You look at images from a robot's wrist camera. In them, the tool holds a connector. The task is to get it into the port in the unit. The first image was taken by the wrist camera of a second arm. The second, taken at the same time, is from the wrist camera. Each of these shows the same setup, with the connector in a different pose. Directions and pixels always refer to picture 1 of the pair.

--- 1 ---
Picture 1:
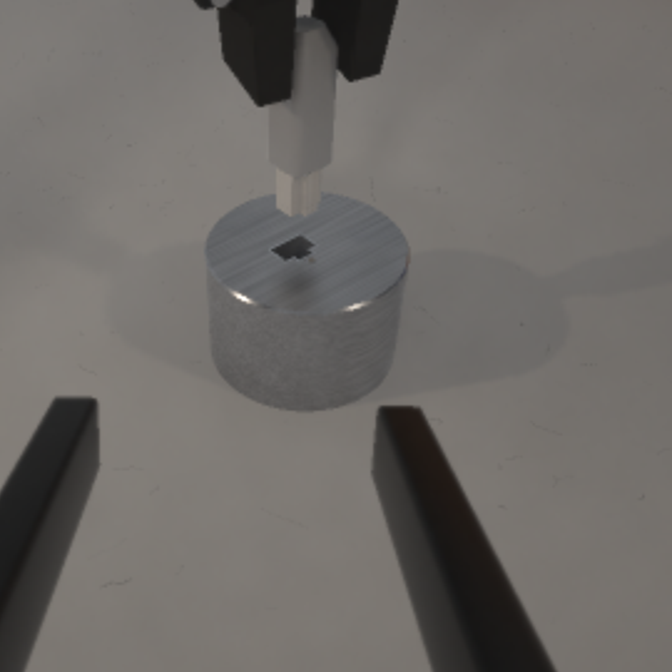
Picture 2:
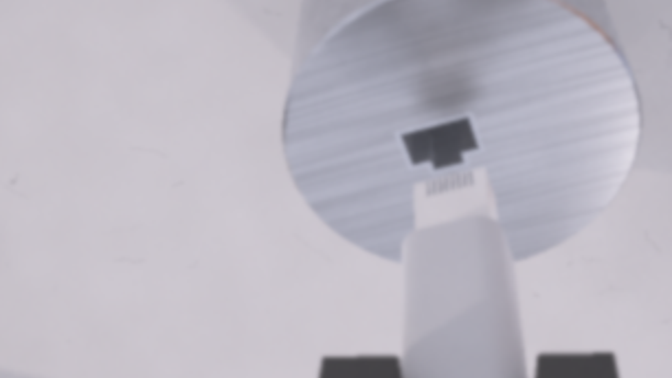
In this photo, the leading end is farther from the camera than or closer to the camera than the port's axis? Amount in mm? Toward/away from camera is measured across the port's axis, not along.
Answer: Farther, 2 mm

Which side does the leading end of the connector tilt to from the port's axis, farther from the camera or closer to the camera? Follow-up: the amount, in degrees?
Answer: Farther, 1 degree

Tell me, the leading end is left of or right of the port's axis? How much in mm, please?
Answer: Right, 1 mm
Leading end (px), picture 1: (298, 205)
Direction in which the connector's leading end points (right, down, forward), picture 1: [0.04, 0.73, 0.68]

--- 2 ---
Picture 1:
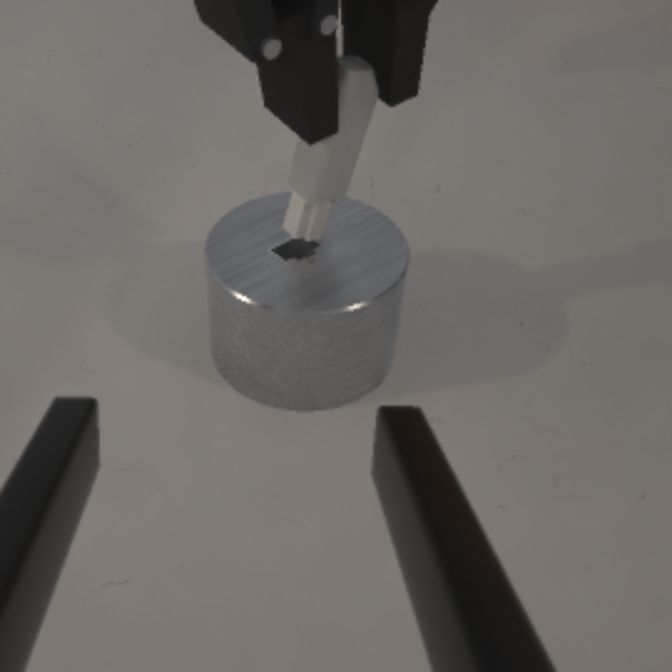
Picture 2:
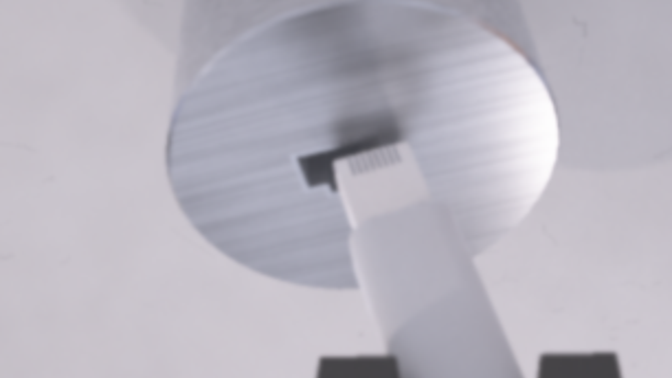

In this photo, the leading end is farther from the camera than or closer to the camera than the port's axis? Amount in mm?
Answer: Farther, 5 mm

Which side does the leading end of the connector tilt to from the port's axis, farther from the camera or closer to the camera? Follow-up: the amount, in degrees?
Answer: Closer, 2 degrees

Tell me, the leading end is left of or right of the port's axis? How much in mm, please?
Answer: Right, 3 mm
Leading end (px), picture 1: (303, 230)
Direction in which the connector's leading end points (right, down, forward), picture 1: [-0.18, 0.73, 0.66]

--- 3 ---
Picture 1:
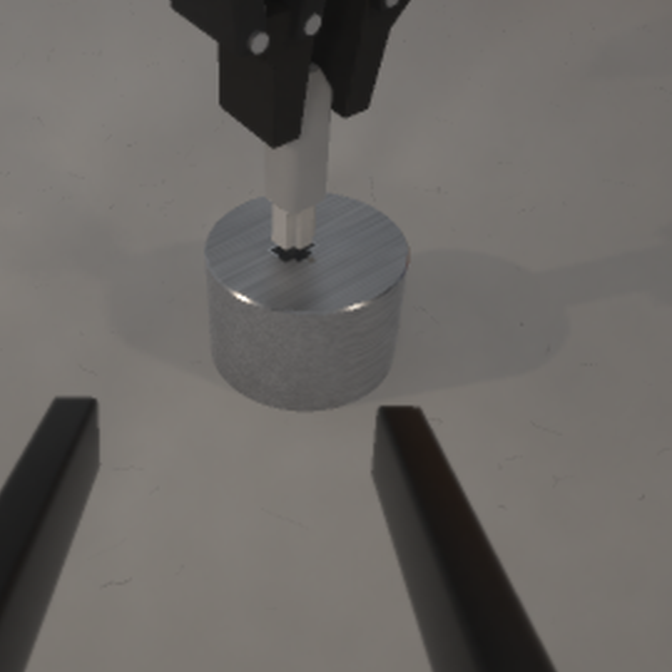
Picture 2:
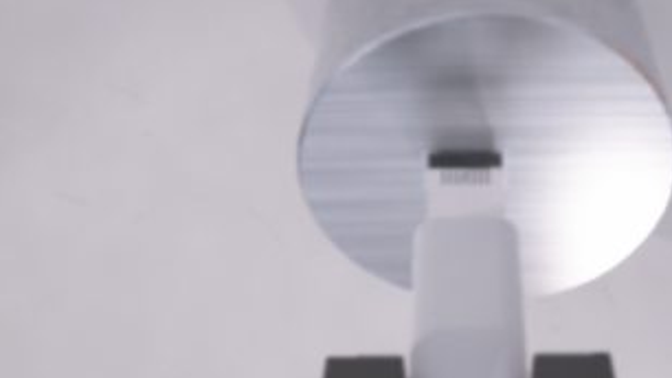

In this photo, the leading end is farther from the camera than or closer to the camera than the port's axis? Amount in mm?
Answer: 0 mm

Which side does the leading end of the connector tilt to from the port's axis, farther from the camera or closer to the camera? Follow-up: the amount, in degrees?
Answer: 0 degrees

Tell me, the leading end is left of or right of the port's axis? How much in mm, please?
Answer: 0 mm
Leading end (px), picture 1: (293, 238)
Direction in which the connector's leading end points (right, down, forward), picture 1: [0.03, 0.74, 0.68]

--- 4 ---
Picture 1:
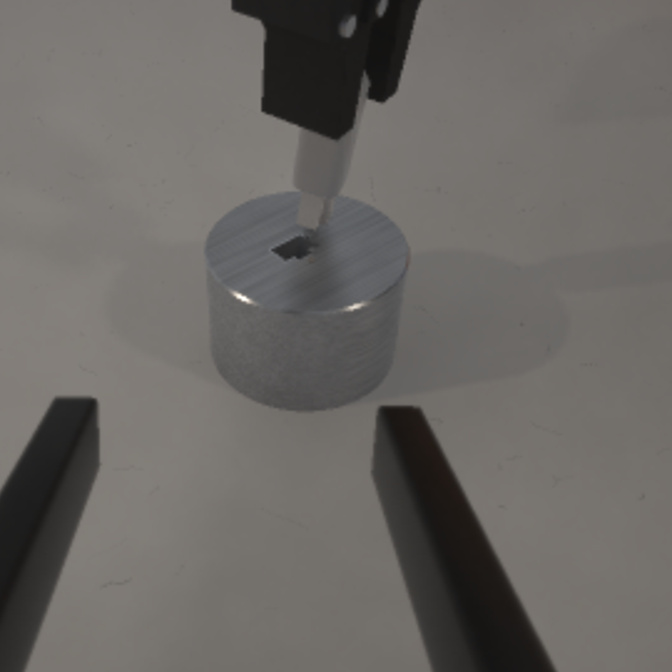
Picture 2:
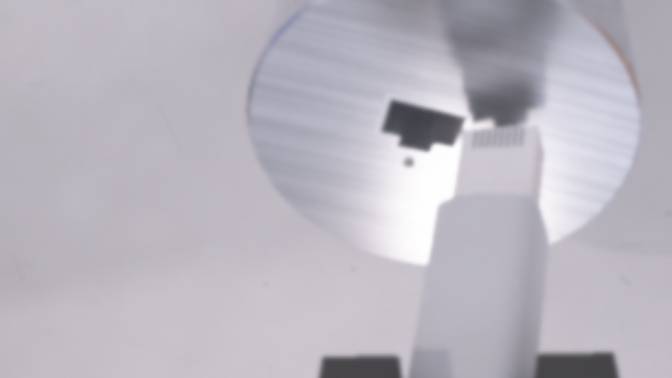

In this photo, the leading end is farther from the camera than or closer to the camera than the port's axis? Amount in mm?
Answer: Farther, 11 mm

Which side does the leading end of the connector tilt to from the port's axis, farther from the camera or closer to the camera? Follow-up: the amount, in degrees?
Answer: Farther, 10 degrees

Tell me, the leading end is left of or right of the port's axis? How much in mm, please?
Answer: Right, 6 mm
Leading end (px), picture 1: (312, 215)
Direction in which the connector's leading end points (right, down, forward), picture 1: [-0.06, 0.60, 0.80]

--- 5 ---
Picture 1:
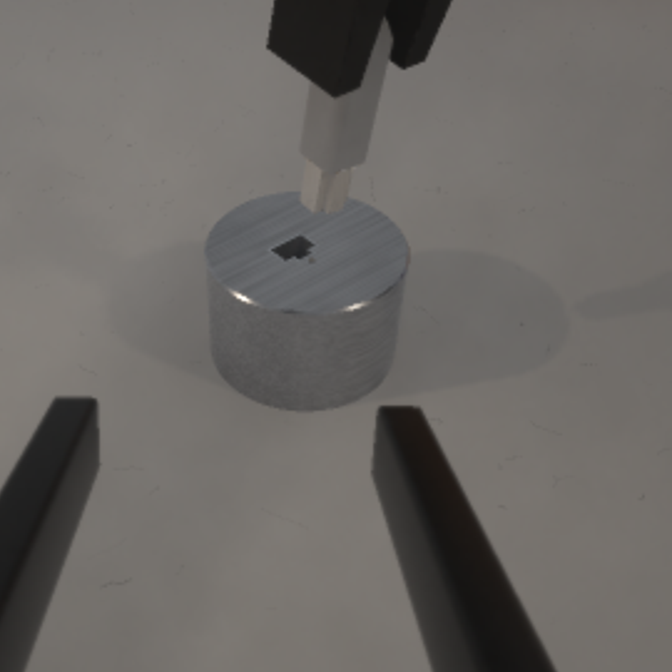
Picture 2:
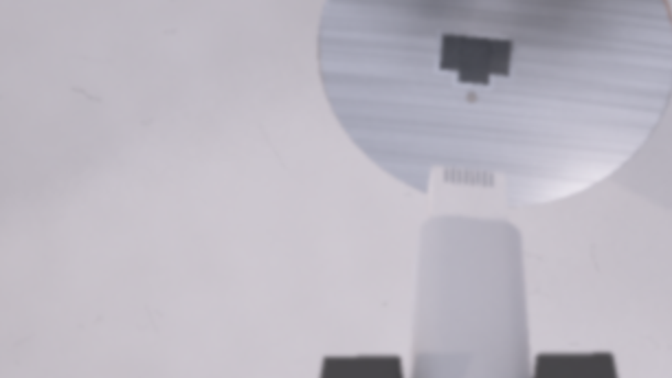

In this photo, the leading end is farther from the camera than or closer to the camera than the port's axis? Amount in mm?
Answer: Closer, 8 mm

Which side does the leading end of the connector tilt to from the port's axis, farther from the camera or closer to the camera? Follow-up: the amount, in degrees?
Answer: Farther, 1 degree

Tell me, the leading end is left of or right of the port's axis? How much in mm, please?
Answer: Right, 8 mm
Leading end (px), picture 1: (322, 202)
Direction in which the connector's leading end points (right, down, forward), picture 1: [-0.08, 0.72, 0.69]
